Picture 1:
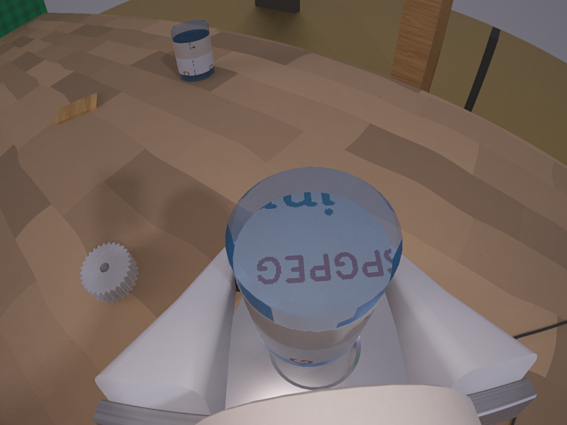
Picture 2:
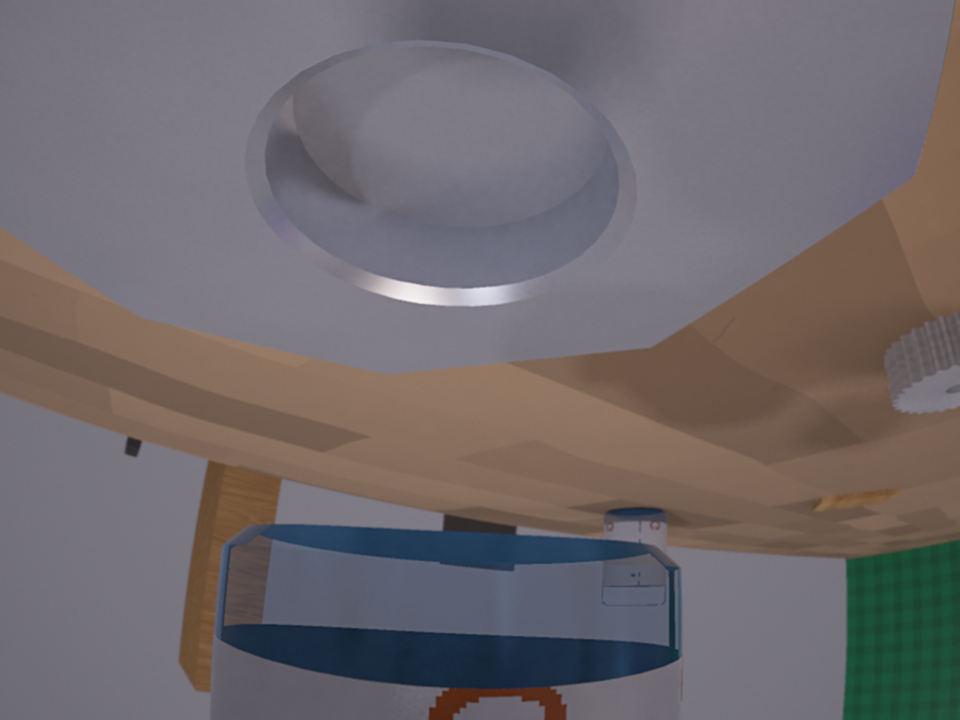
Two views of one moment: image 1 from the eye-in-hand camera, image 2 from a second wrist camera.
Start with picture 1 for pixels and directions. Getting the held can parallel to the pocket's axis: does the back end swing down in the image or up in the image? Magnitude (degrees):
0°
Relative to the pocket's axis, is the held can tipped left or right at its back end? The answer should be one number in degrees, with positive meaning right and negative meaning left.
-2
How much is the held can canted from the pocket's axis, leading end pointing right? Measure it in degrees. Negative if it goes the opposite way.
+2
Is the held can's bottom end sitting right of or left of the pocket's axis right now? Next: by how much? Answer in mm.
left, 6 mm
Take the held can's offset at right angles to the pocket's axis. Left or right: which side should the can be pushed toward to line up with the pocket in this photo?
right
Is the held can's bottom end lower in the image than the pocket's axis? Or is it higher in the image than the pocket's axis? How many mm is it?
higher, 3 mm
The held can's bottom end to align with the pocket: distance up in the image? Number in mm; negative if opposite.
-3
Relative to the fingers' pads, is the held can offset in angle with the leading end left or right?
right
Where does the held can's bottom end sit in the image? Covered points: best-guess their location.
(308, 316)
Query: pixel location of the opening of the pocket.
(315, 344)
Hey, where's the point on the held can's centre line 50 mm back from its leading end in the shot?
(312, 258)
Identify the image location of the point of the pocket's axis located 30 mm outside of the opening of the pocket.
(320, 328)
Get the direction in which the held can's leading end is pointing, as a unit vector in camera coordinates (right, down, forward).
[0.05, 0.61, 0.79]
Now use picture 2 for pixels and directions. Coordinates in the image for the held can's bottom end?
(452, 552)
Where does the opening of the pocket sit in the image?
(436, 207)
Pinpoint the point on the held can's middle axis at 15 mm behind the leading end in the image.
(445, 698)
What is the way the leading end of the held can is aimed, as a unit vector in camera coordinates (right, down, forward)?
[0.04, -0.91, 0.41]
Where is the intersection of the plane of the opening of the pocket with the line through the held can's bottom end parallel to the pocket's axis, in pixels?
(481, 223)
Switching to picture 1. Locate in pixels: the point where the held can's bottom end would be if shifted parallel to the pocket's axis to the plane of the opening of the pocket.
(304, 340)
